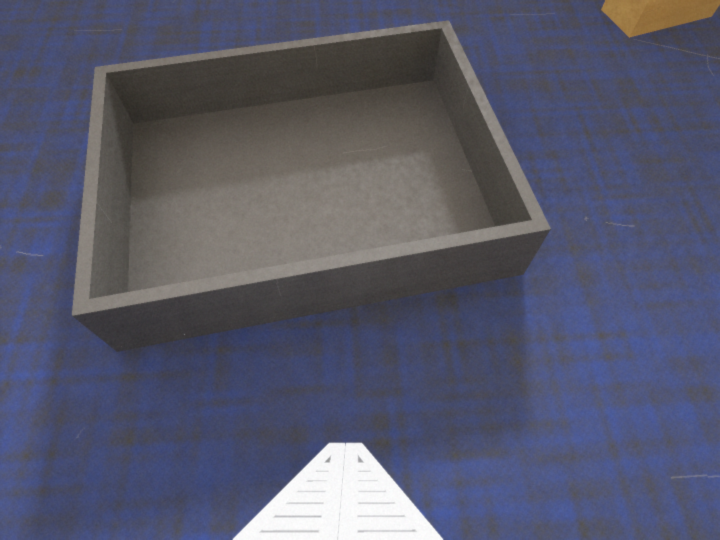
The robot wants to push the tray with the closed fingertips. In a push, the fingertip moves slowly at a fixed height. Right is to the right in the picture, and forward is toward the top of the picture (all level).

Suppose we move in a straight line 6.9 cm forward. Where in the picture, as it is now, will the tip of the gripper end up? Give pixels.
[348, 233]

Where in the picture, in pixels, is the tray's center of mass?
[303, 176]

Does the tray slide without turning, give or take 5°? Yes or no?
No
